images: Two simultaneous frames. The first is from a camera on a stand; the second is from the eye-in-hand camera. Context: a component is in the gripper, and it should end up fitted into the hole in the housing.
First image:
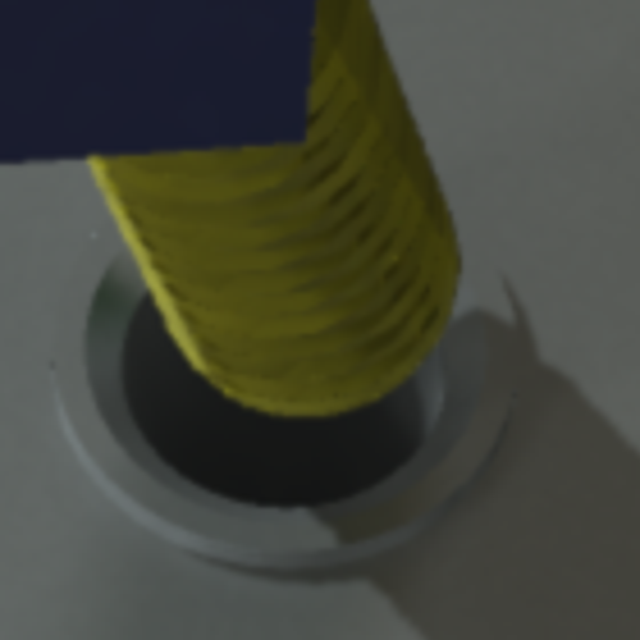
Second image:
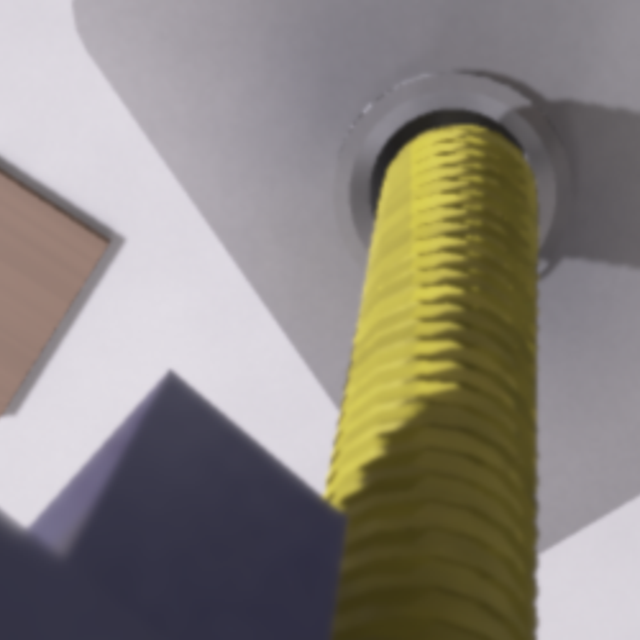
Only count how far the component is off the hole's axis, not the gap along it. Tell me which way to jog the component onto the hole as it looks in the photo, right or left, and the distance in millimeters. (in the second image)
Left, 0.8 millimeters

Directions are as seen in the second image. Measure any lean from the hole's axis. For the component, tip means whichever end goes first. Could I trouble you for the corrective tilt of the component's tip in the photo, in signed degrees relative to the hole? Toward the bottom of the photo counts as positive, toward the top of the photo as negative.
+15°

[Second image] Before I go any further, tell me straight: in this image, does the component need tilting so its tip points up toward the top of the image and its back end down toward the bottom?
No

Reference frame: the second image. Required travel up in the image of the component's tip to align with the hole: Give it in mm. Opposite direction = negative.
-1.1

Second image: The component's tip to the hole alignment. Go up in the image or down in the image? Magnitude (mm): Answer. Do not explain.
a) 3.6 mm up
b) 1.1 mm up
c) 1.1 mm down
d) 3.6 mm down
c
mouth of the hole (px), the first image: (285, 348)
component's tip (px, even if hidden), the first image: (315, 284)
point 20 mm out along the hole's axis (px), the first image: (301, 145)
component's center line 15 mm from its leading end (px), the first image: (266, 172)
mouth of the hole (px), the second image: (452, 196)
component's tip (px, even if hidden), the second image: (461, 195)
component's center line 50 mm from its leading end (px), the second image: (432, 479)
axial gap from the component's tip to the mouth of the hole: 6.1 mm
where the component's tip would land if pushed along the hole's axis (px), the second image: (460, 185)
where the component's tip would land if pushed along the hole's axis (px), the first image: (310, 343)
